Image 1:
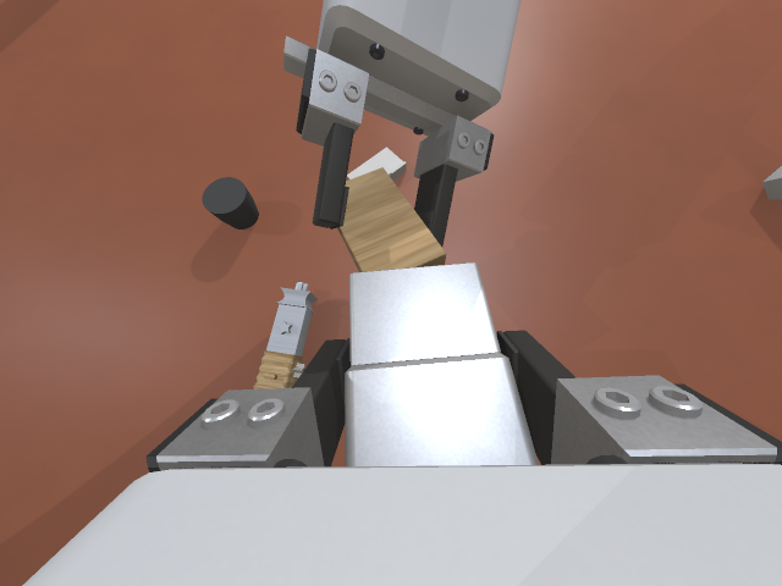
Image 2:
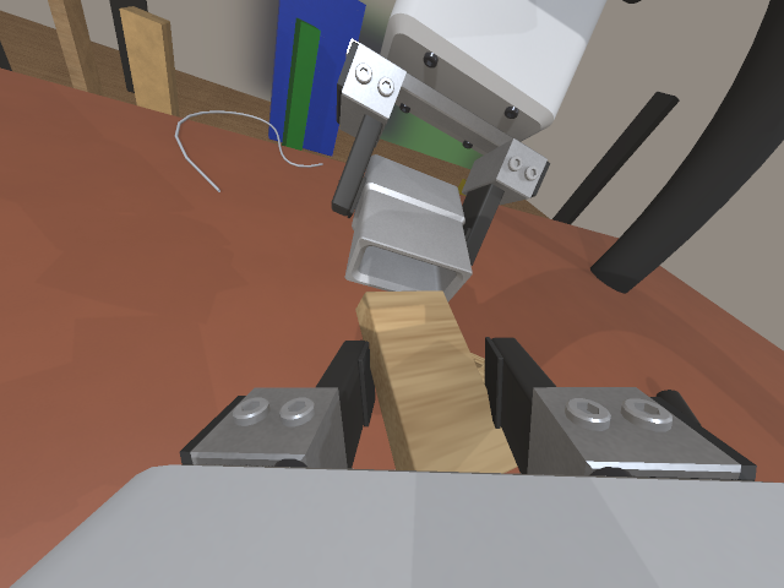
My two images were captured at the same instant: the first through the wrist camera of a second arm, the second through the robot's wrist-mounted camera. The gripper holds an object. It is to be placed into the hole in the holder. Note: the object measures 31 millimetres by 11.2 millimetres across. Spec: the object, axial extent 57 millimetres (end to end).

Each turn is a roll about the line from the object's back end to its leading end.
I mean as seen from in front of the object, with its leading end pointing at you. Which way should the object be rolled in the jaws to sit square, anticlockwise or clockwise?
clockwise
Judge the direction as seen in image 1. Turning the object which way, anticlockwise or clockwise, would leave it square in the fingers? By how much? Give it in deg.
30° clockwise
